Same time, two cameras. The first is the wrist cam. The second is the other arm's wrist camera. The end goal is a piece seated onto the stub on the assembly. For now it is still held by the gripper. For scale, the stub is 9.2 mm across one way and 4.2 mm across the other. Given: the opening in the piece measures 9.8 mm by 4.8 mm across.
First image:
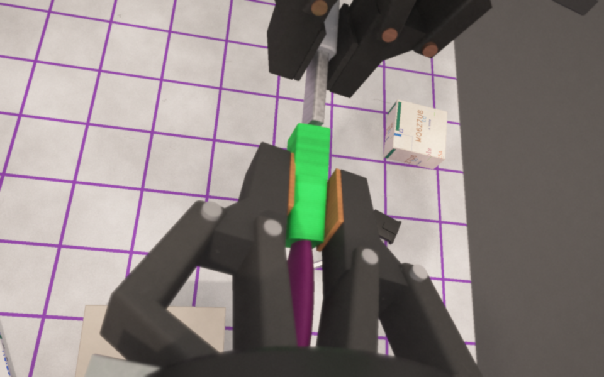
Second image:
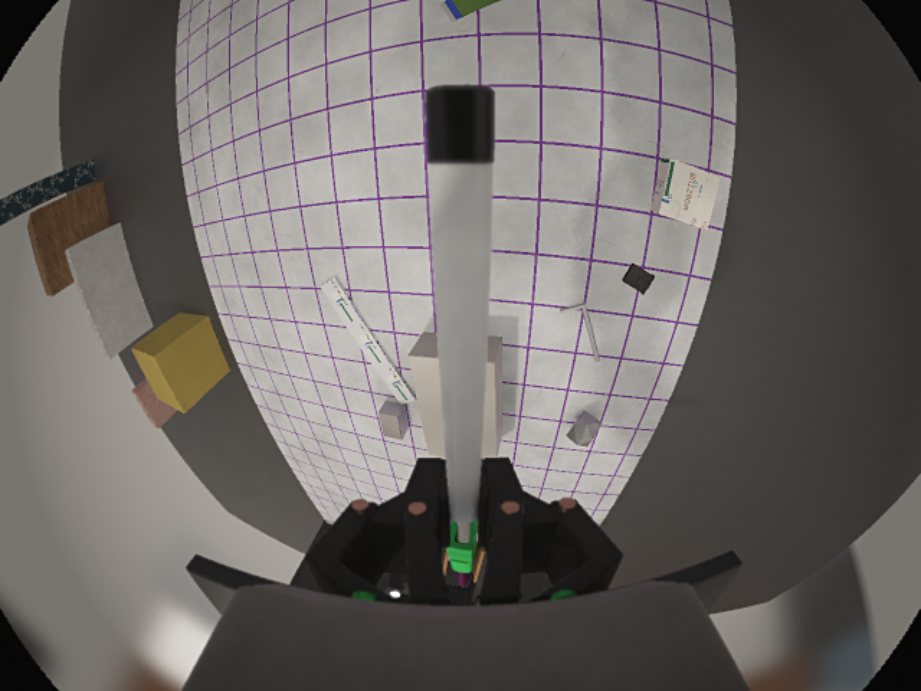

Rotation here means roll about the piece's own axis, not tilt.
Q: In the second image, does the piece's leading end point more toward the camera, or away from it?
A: toward
